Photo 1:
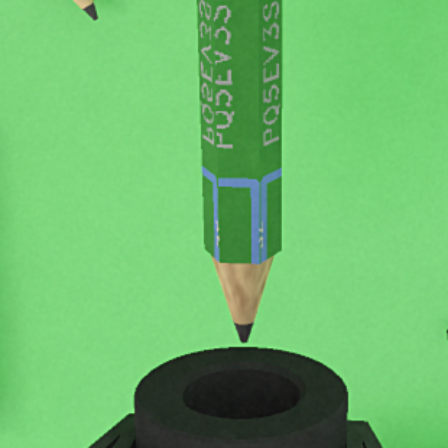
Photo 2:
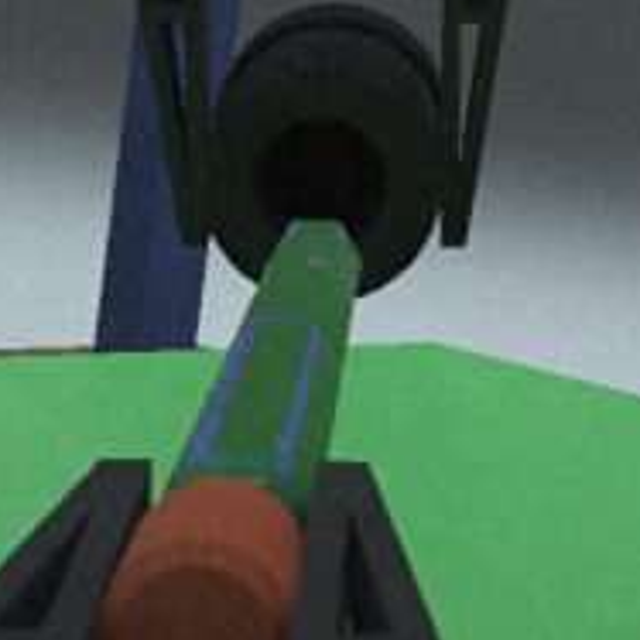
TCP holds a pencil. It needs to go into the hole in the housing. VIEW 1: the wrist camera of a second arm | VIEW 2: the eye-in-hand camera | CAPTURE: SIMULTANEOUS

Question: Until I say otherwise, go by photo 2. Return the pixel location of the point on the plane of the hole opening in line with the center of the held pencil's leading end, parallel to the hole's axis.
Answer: [322, 236]
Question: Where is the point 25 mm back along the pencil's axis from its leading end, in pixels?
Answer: [310, 277]
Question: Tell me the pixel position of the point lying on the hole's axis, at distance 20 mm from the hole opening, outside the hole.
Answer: [312, 228]
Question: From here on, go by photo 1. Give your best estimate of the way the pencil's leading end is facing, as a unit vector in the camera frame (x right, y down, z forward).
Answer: [-0.01, 0.91, 0.42]
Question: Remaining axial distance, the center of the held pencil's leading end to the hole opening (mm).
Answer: 4 mm
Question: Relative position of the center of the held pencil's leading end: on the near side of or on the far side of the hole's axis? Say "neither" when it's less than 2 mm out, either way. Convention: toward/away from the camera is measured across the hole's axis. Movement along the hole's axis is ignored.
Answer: far side
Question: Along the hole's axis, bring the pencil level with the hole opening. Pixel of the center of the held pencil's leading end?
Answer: [244, 369]
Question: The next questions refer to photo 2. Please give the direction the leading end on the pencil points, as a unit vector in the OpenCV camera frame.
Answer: [0.02, -0.06, 1.00]
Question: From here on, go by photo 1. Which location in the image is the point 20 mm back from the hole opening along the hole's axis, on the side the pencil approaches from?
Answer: [241, 231]
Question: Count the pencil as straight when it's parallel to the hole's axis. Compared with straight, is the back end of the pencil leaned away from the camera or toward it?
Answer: Toward the camera
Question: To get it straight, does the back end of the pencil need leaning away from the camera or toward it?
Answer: Away from the camera
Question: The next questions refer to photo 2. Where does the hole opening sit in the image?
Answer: [320, 187]
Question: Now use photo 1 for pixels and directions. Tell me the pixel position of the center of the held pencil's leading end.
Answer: [244, 341]
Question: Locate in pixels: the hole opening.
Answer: [241, 388]
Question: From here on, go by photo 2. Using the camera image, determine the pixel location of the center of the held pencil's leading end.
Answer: [320, 244]
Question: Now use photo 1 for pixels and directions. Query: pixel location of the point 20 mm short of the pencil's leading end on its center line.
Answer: [242, 192]
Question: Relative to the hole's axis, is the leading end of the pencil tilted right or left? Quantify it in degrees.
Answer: 1° right
